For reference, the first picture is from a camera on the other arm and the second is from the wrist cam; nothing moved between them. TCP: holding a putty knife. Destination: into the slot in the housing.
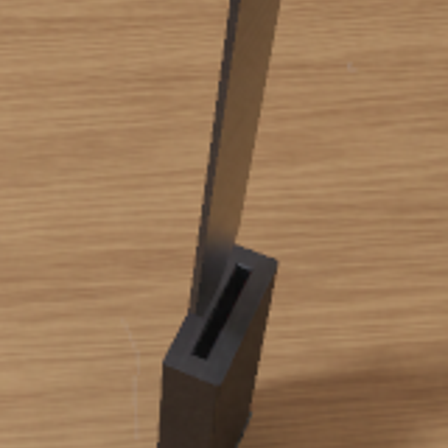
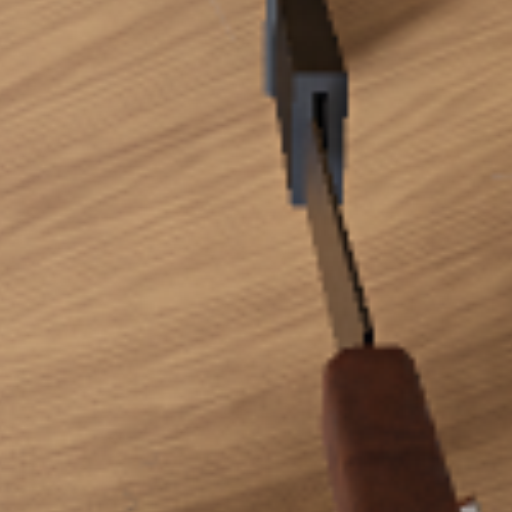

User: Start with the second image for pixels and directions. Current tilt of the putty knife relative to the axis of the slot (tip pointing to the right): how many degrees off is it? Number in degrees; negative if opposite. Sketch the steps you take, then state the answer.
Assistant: Tip at (306, 146)
50 mm back along its center line: (344, 304)
If it were straight, that would be at (336, 307)
The difference has a component of 8.9 px to the right
At about 7.51 px/mm, that's 8.9 / 7.51 = 1.2 mm
Its back end leans asin(1.2 / 50) = 1° that way, so its tip points to the left
Answer: -1
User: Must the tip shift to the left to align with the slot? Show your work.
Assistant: Tip at (306, 146), slot at (318, 142)
Gap along the axis ≈ 1.2 mm
Pushed straight in, it lands at (305, 143)
Its miss has a component of 13.2 px to the left
Scale that way ≈ 5.88 px/mm
Offset = 13.2 / 5.88 = 2.2 mm
Answer: No
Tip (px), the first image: (209, 300)
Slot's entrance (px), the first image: (222, 309)
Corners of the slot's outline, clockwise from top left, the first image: (238, 264), (250, 269), (206, 358), (193, 353)
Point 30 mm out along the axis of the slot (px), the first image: (240, 180)
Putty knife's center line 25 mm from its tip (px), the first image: (226, 194)
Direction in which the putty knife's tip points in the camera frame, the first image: [-0.06, 0.64, 0.77]
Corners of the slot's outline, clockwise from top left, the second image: (314, 94), (326, 94), (322, 188), (311, 188)
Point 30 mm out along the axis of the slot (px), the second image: (337, 229)
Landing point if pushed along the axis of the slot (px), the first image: (208, 305)
